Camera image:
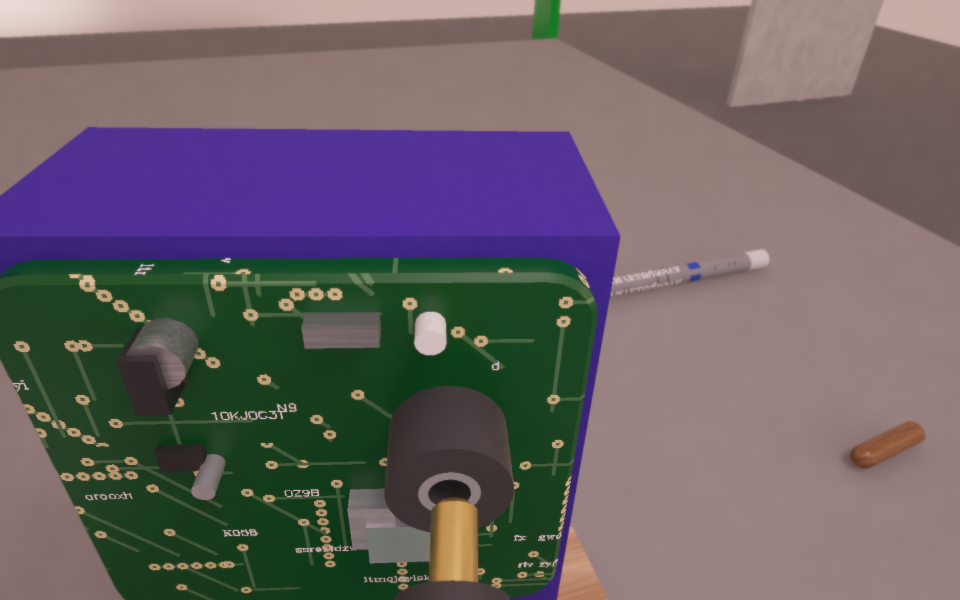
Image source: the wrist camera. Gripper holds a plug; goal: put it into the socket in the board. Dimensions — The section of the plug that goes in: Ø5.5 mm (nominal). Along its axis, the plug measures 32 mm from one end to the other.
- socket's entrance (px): (449, 493)
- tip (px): (454, 504)
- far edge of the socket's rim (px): (450, 507)
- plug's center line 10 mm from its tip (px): (452, 591)
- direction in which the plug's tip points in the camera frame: [-0.01, -0.73, 0.68]
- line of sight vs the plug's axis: 65 deg
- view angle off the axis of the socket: 51 deg
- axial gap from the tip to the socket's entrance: 8.0 mm
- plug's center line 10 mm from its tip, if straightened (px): (457, 582)
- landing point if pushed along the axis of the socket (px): (453, 454)
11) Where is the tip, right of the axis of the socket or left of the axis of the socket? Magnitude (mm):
0.6 mm right
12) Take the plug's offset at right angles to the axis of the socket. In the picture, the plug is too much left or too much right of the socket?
Too much right
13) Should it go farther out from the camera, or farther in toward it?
Farther out from the camera, 7.8 mm.
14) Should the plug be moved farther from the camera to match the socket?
Yes
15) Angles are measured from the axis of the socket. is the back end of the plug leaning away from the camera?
yes
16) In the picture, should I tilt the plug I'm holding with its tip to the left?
Yes
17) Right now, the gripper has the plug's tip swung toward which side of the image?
Right
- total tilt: 13 deg
